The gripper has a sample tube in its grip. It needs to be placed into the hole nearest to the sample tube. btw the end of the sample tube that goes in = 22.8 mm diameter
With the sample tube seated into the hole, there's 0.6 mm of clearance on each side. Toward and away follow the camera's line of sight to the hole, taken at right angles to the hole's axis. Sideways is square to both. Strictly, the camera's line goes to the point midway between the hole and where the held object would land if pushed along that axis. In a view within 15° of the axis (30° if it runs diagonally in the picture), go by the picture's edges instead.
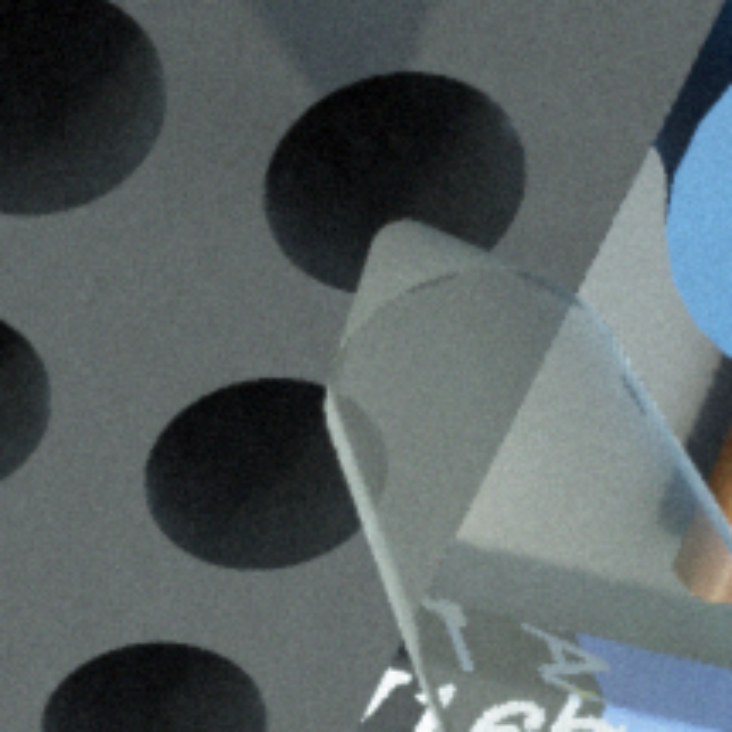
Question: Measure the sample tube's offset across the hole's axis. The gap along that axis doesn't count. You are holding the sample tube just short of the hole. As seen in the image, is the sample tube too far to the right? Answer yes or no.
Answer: No
